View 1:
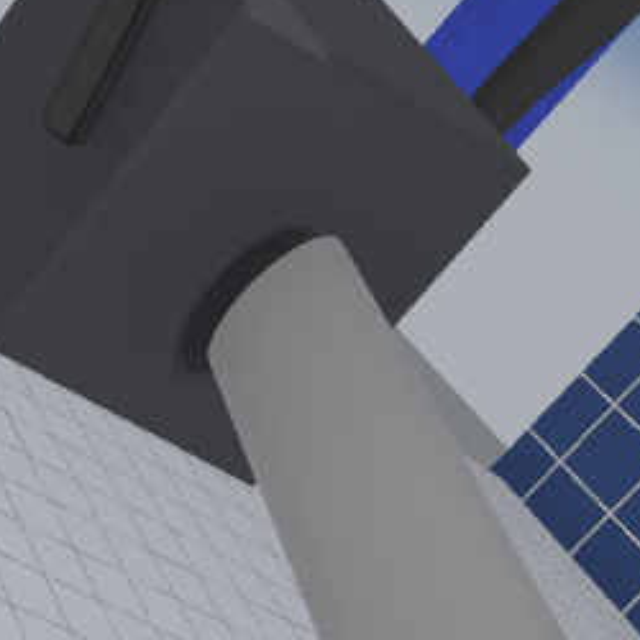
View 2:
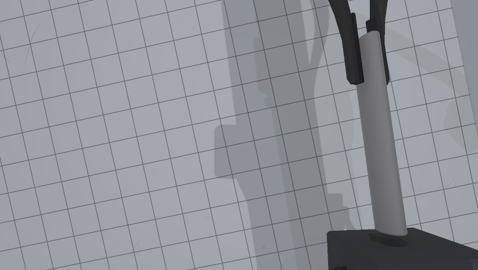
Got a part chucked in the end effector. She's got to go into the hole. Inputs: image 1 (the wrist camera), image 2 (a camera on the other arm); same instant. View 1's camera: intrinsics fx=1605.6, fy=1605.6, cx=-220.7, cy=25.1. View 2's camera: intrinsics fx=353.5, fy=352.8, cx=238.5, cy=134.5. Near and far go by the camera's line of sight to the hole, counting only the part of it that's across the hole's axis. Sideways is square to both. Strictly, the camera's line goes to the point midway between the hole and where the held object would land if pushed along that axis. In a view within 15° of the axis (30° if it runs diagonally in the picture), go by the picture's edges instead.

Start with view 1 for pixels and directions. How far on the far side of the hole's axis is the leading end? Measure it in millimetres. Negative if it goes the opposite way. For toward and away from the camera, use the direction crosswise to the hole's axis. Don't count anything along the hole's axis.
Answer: -2.1
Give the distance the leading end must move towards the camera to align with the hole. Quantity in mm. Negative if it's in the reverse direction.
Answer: -2.1
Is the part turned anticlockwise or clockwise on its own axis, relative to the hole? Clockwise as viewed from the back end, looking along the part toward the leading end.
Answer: clockwise
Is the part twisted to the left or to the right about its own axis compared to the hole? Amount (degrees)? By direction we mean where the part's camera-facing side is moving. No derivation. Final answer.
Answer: 2 deg right
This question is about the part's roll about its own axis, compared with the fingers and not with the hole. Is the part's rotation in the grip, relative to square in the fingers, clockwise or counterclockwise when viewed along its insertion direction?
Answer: Clockwise
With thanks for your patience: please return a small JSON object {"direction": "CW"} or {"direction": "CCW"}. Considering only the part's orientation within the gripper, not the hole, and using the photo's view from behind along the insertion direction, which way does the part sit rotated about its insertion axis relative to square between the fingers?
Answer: {"direction": "CW"}
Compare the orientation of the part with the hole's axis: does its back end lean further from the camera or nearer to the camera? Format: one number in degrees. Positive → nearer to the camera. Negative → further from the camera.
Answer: -4
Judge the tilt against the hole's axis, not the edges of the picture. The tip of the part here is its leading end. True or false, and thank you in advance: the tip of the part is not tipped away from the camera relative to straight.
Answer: True
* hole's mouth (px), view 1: [246, 307]
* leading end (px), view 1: [273, 302]
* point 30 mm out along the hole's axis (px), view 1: [318, 466]
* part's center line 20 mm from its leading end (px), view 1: [327, 414]
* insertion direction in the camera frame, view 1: [0.02, -0.38, 0.92]
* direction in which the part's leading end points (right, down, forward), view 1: [-0.01, -0.44, 0.90]
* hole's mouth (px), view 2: [386, 239]
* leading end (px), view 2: [390, 231]
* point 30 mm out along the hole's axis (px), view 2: [381, 163]
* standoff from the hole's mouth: 3.9 mm
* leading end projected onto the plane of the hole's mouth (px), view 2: [390, 241]
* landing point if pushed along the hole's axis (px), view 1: [265, 284]
